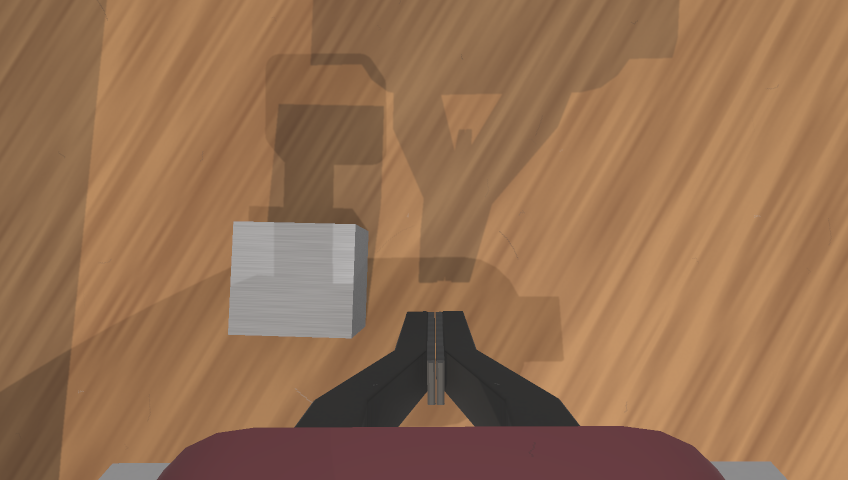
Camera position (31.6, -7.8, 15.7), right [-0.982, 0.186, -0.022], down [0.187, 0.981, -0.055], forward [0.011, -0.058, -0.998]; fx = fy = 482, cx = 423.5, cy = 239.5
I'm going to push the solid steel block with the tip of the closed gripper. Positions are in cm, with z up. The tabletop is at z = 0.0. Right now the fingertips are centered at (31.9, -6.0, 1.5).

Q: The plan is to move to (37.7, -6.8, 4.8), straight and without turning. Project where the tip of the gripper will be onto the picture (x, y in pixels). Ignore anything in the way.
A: (177, 362)

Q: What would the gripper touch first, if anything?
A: The solid steel block
